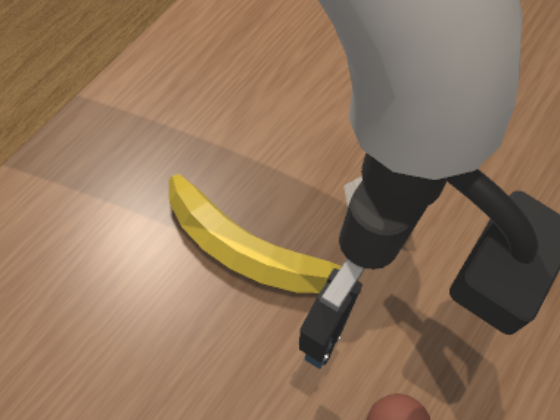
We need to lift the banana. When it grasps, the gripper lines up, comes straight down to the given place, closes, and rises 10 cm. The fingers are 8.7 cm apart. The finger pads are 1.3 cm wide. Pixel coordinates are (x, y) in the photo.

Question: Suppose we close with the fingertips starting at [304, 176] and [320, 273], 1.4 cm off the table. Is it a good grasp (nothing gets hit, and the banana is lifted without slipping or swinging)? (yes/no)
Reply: no
